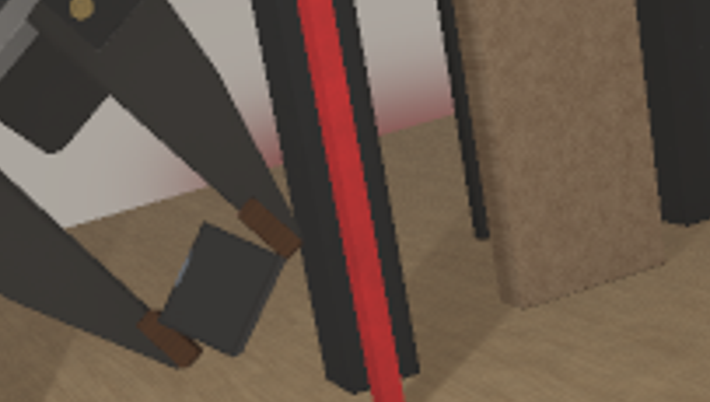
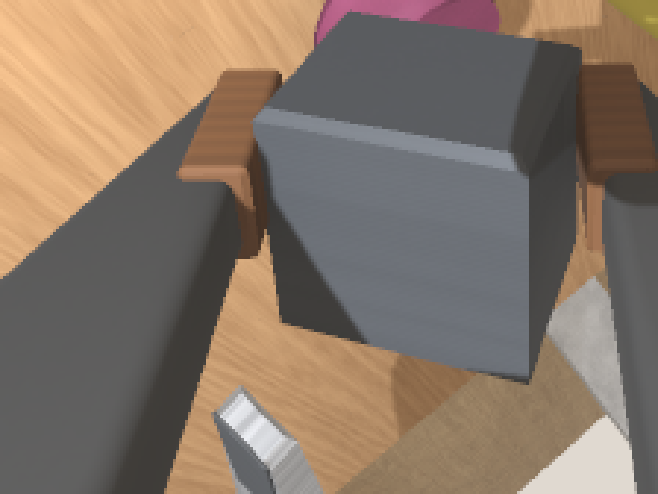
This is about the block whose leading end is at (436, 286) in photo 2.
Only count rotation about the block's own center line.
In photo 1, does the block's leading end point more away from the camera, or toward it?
Toward

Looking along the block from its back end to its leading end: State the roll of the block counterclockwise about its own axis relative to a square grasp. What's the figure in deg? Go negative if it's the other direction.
-17

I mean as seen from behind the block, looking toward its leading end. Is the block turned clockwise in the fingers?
Yes
